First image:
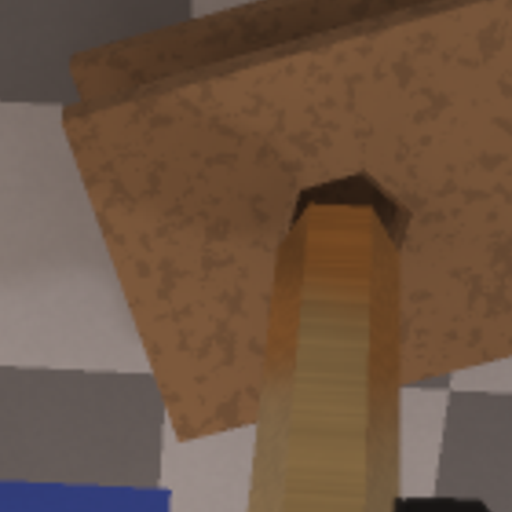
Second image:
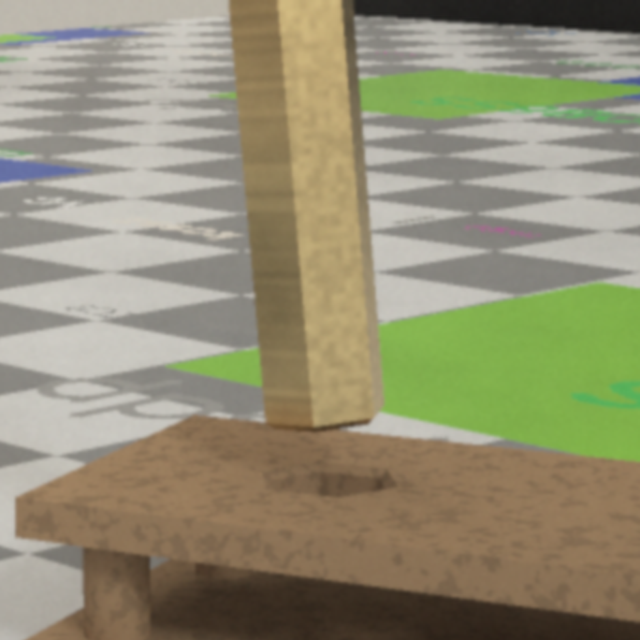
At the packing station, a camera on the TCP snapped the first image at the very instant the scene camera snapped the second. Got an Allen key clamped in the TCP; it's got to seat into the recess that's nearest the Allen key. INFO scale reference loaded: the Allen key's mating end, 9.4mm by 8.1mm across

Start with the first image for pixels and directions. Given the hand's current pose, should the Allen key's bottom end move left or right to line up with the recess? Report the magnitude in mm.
1 mm right

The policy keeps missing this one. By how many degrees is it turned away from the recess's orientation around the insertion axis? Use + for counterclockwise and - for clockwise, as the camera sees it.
-18°

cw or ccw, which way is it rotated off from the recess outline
cw
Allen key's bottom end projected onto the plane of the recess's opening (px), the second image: (324, 476)
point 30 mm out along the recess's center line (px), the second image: (335, 72)
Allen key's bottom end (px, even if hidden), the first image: (338, 248)
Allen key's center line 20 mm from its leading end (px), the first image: (330, 391)
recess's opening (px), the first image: (344, 230)
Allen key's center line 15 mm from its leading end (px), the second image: (309, 221)
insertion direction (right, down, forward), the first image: [0.00, -0.46, 0.89]

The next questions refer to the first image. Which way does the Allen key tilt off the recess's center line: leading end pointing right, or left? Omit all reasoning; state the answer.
right

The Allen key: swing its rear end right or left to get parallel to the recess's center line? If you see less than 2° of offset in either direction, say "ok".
right
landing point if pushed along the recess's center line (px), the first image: (334, 224)
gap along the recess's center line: 4 mm
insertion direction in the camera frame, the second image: [0.02, 0.97, 0.26]

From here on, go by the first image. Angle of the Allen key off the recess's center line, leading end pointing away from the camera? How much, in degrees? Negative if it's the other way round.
-1

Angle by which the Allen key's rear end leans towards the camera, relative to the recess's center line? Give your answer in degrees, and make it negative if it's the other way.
-1
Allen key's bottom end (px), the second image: (325, 421)
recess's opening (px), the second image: (328, 479)

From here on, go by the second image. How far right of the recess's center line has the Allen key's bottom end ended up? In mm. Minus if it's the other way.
0
